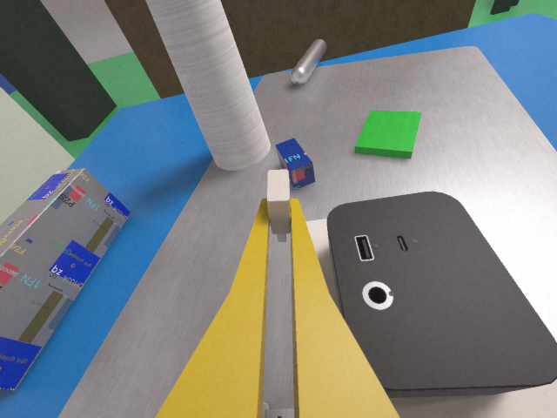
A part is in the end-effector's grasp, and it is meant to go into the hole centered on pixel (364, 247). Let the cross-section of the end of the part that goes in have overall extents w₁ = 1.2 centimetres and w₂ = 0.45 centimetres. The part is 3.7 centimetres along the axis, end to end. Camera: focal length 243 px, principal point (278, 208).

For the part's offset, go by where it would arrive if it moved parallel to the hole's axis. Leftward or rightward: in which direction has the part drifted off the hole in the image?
Leftward
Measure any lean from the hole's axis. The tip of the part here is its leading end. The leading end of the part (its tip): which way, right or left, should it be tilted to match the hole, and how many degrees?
Right, 9°
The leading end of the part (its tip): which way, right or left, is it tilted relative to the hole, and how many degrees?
Left, 9°
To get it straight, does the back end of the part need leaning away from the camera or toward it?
Away from the camera
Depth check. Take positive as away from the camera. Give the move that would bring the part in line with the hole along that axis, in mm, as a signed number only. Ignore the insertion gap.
-12
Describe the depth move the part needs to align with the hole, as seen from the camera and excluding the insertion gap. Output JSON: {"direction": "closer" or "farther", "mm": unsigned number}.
{"direction": "closer", "mm": 12}
